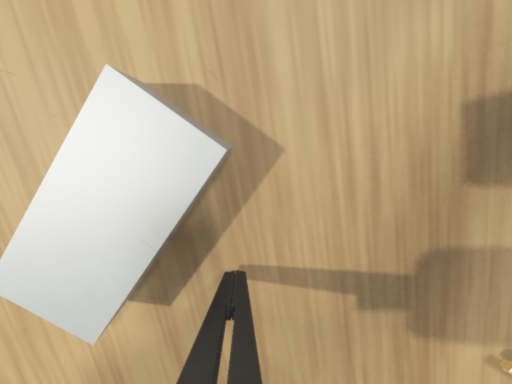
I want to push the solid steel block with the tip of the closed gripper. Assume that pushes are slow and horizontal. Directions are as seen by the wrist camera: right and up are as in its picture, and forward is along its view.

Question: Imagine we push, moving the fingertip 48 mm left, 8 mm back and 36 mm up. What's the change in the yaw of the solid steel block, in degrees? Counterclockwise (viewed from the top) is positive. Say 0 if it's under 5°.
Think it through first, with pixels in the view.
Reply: The push goes from (235, 276) to (134, 208).
In the view, it goes mostly left.
The center of mass is at (119, 211). Projected to the push's height, it's at (128, 206).
The push's line passes through the center of mass.
Pushing left, through the center of mass, slides it with almost no turn.
Answer: 0

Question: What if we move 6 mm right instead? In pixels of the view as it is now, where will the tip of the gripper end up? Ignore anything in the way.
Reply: (247, 276)
